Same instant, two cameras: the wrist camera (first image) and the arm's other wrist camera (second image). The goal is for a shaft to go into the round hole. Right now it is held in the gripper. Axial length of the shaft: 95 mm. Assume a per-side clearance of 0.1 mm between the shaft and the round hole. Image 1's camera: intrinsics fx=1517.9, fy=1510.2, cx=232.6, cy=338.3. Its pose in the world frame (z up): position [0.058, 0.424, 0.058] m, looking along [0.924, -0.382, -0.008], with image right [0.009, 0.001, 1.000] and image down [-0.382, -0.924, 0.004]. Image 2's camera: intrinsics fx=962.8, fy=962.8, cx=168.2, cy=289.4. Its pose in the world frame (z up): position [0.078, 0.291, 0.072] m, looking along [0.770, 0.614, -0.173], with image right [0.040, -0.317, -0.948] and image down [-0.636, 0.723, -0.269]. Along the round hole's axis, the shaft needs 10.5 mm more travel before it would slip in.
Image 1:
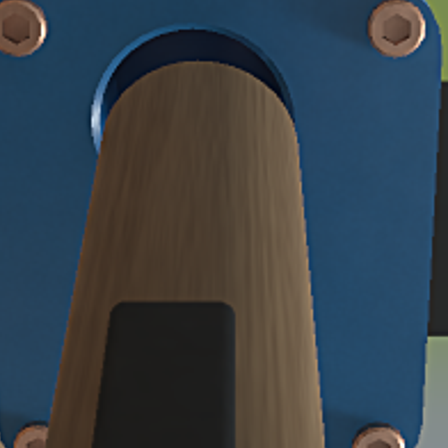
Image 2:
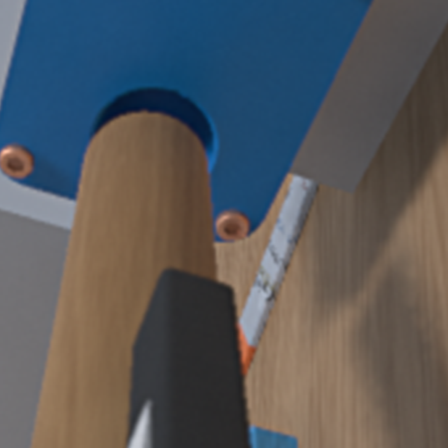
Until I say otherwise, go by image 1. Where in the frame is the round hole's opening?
[193, 124]
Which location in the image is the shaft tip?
[199, 154]
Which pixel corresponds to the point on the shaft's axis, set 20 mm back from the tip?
[195, 238]
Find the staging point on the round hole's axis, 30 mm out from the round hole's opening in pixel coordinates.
[182, 201]
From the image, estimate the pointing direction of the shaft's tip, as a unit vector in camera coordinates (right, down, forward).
[0.00, -0.52, 0.86]
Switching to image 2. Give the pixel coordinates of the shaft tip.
[146, 171]
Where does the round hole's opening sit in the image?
[153, 145]
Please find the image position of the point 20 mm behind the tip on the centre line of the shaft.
[143, 225]
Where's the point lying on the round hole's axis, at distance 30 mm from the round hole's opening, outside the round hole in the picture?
[143, 244]
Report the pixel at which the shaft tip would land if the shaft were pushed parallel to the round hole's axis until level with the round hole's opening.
[149, 140]
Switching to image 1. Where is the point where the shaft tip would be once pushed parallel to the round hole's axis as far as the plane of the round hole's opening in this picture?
[202, 129]
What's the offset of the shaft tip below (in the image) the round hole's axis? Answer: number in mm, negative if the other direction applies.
0.6
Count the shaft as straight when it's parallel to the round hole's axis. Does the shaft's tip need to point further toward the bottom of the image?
Yes
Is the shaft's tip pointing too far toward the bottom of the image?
No
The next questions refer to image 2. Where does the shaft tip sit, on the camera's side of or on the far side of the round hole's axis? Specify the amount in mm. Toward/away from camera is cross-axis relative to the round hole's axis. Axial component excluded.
0.9 mm to the camera's side
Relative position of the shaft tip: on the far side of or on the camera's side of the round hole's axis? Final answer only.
camera's side
